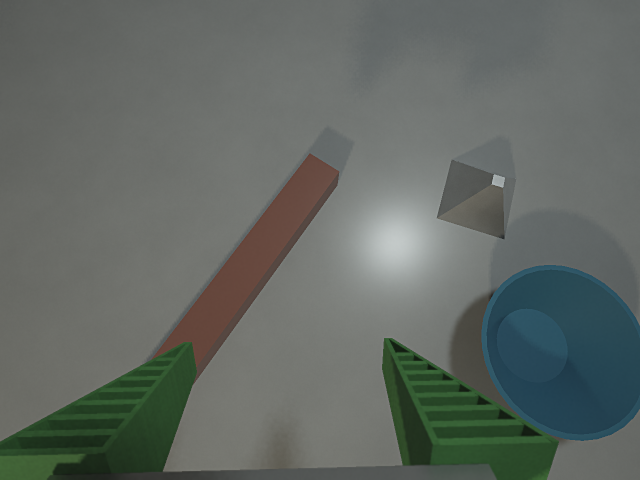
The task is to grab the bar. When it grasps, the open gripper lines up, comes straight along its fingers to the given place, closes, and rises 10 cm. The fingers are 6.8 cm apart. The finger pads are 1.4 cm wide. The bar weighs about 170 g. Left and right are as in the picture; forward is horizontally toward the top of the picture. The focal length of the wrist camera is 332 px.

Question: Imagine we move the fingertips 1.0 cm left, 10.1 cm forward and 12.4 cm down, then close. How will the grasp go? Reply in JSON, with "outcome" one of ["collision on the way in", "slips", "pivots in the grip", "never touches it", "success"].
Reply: {"outcome": "pivots in the grip"}

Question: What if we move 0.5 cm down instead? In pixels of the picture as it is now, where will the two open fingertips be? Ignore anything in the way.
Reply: [199, 356] and [380, 352]

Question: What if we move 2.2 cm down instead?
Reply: [212, 353] and [373, 349]

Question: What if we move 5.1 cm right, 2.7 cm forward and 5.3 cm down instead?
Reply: [329, 296] and [456, 294]
